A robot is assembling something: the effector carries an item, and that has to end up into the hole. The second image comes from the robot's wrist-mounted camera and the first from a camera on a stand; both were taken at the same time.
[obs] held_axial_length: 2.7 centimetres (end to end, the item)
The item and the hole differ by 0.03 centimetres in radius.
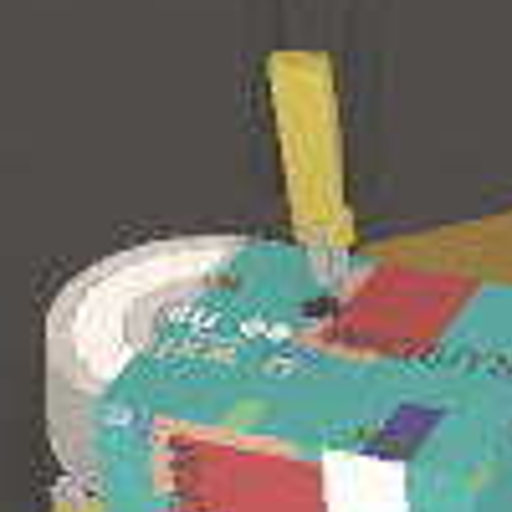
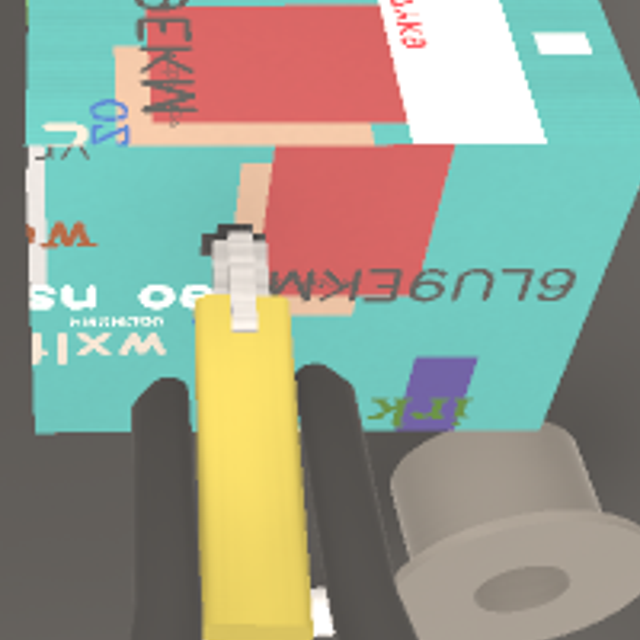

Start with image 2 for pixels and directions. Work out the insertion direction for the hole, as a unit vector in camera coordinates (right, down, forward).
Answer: [-0.01, -0.69, 0.72]
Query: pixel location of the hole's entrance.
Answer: (232, 245)
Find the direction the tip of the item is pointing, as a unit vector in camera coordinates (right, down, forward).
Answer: [0.03, -0.73, 0.68]
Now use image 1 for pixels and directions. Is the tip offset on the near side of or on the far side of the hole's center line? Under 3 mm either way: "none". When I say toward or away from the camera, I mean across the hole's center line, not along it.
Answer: none
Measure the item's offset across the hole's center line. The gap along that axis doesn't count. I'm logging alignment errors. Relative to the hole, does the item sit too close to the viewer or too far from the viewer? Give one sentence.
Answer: It sits too far from the viewer.
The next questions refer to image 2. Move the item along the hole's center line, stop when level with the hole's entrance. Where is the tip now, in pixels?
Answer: (236, 222)
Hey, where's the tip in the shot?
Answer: (238, 247)
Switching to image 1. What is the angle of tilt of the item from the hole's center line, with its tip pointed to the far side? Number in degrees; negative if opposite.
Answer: 2
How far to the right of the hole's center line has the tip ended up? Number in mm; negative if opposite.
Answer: 1.2
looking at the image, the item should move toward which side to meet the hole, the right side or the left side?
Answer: the left side
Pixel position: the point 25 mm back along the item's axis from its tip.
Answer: (301, 78)
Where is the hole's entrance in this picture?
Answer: (322, 307)
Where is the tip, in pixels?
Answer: (331, 277)
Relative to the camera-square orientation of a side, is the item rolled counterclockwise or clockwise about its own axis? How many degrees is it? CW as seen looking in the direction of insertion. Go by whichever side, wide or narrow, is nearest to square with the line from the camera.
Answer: Can't tell exactly from this view: probably between 75° clockwise and 10° clockwise. I'd look again from closer, or from another side.
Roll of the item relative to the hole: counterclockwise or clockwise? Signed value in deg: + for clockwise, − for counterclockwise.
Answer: -2
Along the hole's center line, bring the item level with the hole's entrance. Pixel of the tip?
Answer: (333, 295)
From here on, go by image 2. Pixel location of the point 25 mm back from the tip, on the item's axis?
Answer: (255, 594)
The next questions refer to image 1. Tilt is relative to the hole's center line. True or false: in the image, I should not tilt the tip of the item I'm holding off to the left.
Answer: False
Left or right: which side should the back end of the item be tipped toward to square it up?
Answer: Right
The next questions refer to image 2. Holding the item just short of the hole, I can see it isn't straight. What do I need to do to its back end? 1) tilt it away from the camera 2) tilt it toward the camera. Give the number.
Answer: 2
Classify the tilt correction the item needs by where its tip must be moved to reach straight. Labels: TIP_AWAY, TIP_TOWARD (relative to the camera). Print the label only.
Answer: TIP_AWAY
